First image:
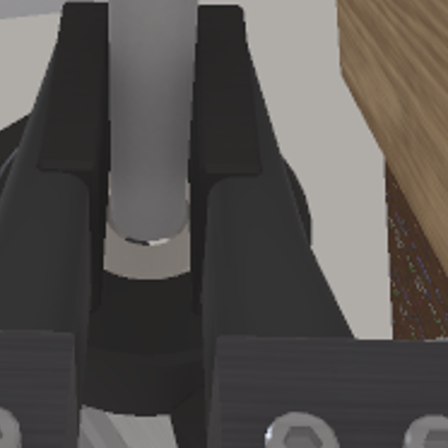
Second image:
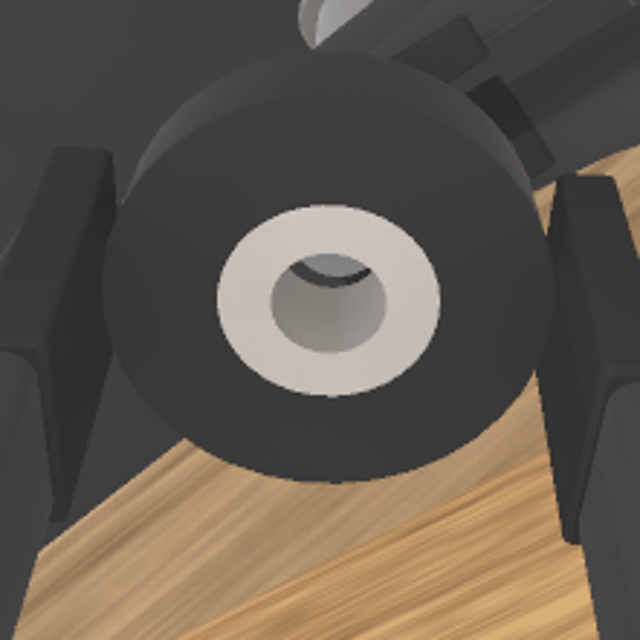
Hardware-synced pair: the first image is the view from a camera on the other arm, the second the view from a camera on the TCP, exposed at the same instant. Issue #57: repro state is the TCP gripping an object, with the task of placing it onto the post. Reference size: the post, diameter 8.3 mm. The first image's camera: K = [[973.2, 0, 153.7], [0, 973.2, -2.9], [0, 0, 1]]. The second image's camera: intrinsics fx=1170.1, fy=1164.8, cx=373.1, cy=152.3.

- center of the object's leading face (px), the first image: x=147, y=210
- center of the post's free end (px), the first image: x=148, y=210
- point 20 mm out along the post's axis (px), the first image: x=145, y=312
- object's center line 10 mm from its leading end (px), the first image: x=146, y=263
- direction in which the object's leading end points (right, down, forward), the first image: [0.02, -0.77, -0.64]
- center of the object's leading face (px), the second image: x=332, y=242
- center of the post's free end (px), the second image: x=337, y=237
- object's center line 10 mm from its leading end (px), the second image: x=329, y=300
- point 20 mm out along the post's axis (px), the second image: x=332, y=363
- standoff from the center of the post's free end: 0.0006 m
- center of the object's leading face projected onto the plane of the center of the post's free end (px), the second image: x=332, y=239
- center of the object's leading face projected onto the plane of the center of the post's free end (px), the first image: x=147, y=206
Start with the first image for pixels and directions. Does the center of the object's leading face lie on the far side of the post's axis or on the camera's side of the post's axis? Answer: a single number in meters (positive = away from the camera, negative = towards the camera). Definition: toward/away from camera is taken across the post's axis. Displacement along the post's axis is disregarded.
0.0005
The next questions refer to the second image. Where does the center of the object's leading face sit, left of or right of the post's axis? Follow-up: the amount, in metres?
left, 0.0005 m
